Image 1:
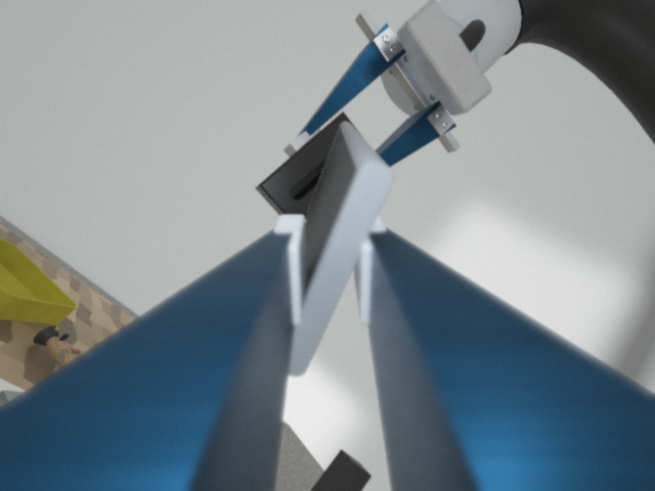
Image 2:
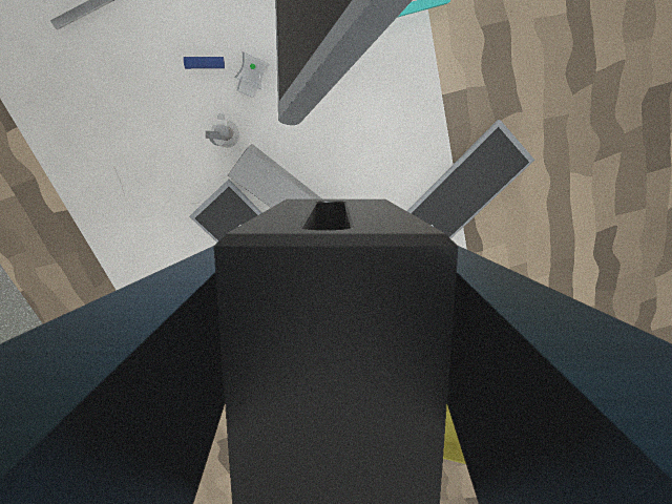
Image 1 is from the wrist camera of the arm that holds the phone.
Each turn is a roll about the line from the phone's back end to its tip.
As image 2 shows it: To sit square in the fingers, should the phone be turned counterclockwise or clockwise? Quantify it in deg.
clockwise, 22°

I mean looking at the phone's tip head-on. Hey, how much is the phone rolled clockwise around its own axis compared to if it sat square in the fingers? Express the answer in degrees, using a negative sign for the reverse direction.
-22

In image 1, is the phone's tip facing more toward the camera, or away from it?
away

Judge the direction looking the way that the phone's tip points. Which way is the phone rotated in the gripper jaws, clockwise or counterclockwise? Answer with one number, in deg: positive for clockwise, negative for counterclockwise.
22

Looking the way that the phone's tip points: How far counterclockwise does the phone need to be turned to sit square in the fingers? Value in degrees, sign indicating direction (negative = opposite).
22
